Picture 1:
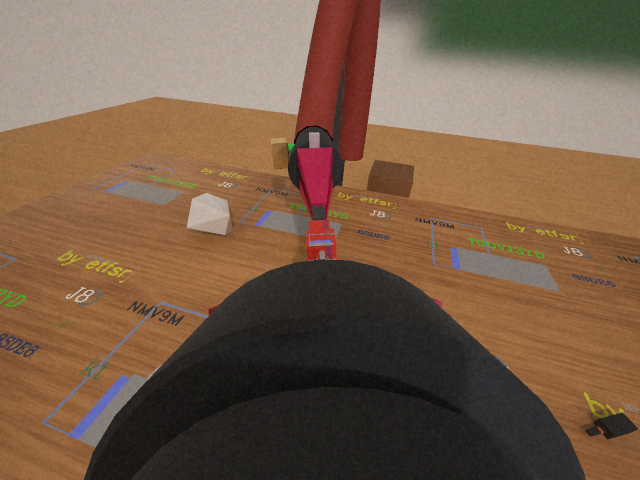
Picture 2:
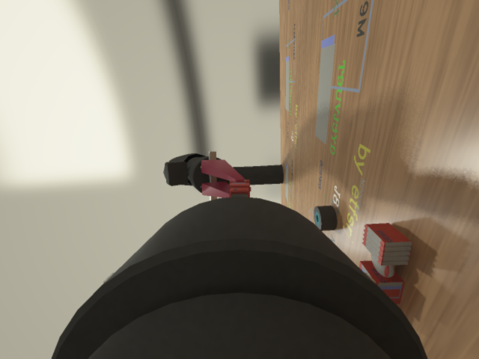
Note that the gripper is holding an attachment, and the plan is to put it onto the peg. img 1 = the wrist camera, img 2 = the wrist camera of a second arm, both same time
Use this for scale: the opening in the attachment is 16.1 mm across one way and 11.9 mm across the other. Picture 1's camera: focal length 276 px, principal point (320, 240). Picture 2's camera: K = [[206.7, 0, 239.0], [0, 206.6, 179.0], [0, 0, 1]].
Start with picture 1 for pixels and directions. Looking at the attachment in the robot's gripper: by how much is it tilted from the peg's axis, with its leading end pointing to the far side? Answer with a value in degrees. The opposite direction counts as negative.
0
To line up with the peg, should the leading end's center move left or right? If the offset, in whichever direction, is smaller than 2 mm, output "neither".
neither
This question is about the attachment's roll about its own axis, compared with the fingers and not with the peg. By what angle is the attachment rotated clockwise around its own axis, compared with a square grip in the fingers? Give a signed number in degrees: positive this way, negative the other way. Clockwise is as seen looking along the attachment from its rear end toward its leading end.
0
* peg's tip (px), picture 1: (319, 226)
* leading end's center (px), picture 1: (319, 230)
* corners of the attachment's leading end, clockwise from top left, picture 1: (309, 220), (329, 219), (329, 239), (310, 240)
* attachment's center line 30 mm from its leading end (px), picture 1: (321, 252)
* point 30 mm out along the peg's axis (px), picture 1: (320, 246)
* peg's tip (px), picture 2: (239, 199)
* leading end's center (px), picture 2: (239, 197)
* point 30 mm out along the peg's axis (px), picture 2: (239, 193)
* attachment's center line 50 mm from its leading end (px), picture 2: (239, 189)
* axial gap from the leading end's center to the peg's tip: 6.8 mm
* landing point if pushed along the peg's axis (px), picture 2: (239, 199)
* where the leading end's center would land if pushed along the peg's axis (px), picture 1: (319, 226)
